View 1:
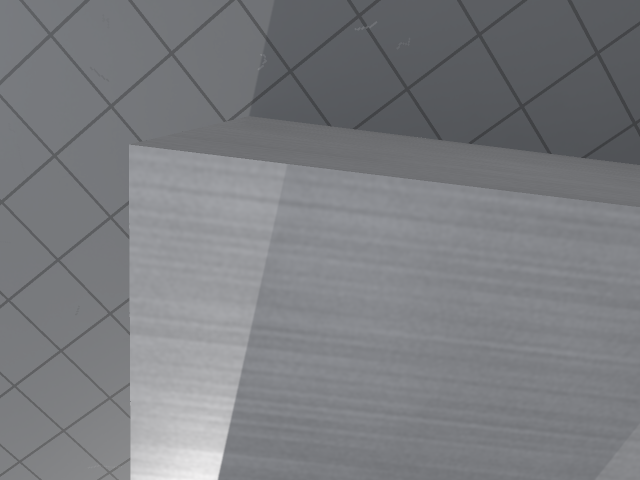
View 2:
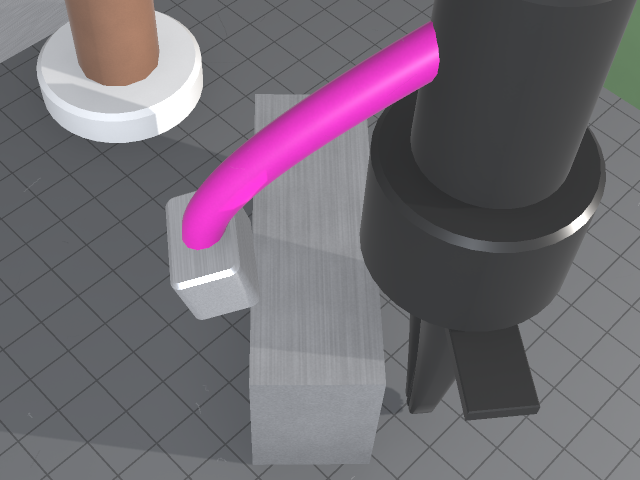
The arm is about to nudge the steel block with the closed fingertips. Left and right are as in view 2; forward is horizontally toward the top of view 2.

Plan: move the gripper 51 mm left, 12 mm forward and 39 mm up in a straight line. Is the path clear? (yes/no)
no
